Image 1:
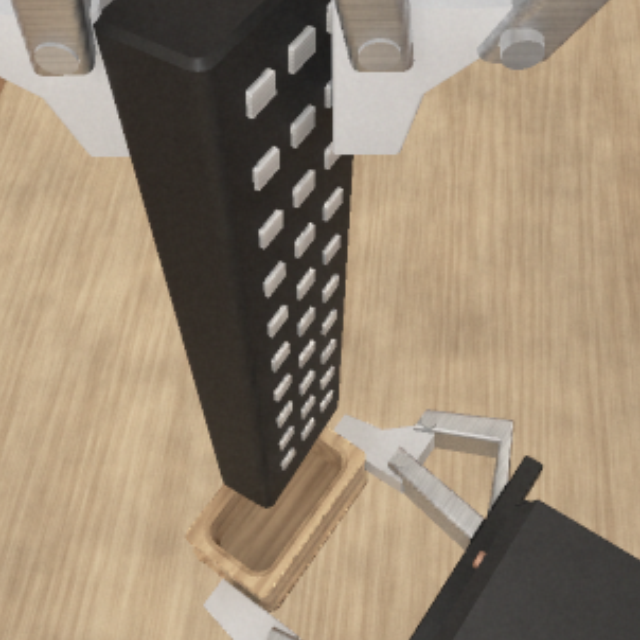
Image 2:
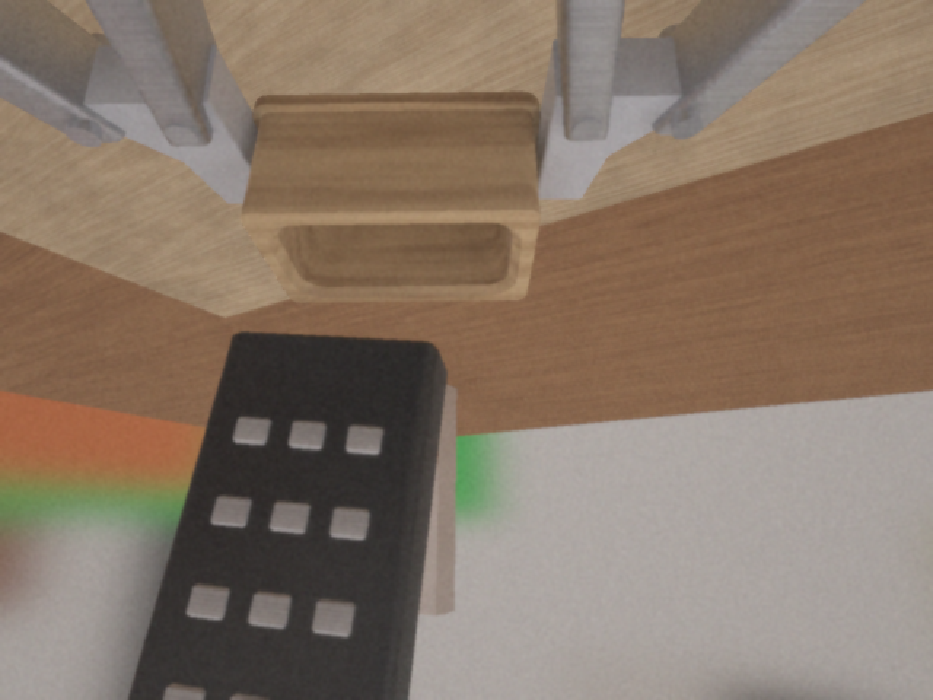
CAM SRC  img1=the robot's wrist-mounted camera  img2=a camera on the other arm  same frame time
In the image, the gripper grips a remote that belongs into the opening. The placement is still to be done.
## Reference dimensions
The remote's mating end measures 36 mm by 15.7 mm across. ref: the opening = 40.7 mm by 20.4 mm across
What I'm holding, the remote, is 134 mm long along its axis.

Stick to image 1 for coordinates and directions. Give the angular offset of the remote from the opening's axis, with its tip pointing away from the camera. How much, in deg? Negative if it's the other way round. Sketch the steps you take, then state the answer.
Tip at x=281, y=441
50 mm back along its center line: x=273, y=343
If it were straight, that would be at x=265, y=368
The difference has a component of 22.7 px further from the camera
At about 4.41 px/mm, that's 22.7 / 4.41 = 5.1 mm
Its rear end leans asin(5.1 / 50) = 6° that way, so its tip points nearer to the camera
Answer: -6
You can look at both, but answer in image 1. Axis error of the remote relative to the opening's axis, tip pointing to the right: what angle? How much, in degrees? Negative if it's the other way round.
-3
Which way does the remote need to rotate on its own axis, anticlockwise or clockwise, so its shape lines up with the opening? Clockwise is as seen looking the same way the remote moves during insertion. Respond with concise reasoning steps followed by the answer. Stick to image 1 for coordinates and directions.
Across its tip, its midline runs from x=260, y=429 to x=304, y=454
Matched to the opening, that would run from x=261, y=427 to x=302, y=456
So it's rolled about 5° anticlockwise
Answer: Clockwise
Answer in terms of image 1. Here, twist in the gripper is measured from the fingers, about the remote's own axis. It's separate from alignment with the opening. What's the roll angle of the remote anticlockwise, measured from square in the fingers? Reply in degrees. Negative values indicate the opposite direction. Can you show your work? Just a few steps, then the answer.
Across its tip, its midline runs from x=260, y=429 to x=304, y=454
Square in the fingers, that would run from x=255, y=441 to x=308, y=442
So it's rolled about 30° clockwise
Answer: -30
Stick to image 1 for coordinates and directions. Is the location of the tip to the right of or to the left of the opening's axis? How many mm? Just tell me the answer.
Right, 4.8 mm
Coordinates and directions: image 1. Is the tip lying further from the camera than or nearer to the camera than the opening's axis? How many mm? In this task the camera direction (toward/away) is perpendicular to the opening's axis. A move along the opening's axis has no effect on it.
Further, 9.5 mm
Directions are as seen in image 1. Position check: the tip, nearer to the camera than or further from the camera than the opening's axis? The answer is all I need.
Further
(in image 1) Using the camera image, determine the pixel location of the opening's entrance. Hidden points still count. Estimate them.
x=277, y=494
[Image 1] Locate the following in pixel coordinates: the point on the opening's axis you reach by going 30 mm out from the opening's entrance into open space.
x=268, y=465
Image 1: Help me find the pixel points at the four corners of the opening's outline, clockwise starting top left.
x=291, y=417, x=349, y=457, x=261, y=578, x=202, y=533
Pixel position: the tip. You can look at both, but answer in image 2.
x=344, y=351
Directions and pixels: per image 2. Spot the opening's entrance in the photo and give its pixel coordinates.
x=399, y=264
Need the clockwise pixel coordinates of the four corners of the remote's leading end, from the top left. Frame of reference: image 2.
x=236, y=330, x=432, y=341, x=444, y=370, x=271, y=359
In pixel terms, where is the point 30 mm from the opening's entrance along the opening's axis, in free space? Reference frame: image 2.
x=391, y=423
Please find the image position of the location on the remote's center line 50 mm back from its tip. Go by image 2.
x=280, y=674
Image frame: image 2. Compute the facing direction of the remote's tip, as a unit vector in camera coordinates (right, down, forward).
[0.10, -0.93, 0.37]
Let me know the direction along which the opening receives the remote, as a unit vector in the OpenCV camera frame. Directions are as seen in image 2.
[-0.01, -0.91, 0.41]
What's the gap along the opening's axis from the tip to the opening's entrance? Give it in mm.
15.4 mm
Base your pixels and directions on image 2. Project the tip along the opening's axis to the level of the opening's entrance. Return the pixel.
x=352, y=277
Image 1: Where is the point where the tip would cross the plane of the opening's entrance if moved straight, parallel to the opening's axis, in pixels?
x=285, y=458
